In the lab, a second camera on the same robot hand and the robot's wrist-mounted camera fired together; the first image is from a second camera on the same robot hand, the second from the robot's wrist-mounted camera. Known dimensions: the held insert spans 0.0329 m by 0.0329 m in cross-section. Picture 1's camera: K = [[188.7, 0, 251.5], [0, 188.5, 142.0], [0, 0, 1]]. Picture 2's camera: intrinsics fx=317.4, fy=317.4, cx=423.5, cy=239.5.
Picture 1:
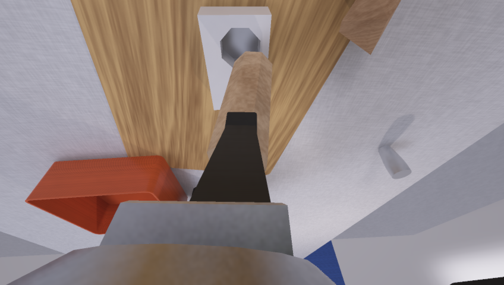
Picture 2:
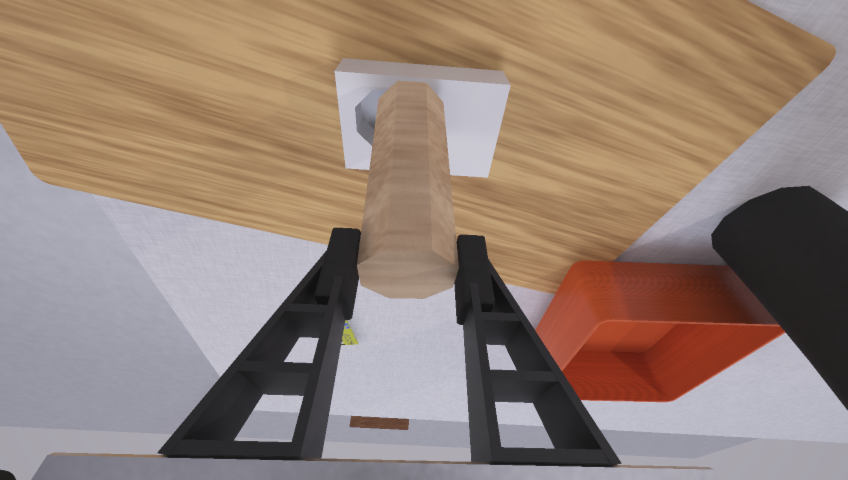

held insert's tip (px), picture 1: [253, 70]
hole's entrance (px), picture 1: [240, 49]
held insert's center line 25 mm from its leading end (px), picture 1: [250, 86]
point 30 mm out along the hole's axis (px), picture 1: [241, 66]
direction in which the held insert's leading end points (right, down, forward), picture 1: [0.09, -0.77, 0.63]
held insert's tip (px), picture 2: [410, 112]
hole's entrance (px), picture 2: [386, 122]
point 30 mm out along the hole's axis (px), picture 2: [380, 147]
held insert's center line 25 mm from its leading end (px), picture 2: [410, 142]
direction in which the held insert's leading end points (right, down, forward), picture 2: [-0.01, -0.80, 0.59]
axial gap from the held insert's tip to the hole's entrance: 10.0 mm
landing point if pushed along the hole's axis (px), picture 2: [411, 105]
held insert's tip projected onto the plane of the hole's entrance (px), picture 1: [252, 64]
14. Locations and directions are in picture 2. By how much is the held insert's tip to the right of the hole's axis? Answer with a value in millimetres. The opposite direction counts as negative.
12.3
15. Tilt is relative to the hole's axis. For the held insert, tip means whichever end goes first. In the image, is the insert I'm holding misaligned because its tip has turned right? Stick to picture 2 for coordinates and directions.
No
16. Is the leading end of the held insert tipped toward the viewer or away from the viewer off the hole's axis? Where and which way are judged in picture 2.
toward
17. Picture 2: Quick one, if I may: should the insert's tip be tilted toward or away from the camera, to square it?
Away
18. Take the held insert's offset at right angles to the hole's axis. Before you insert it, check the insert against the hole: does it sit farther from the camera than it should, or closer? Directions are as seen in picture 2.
Closer
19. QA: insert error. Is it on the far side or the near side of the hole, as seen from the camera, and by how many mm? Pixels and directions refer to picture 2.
Near side, 12.2 mm
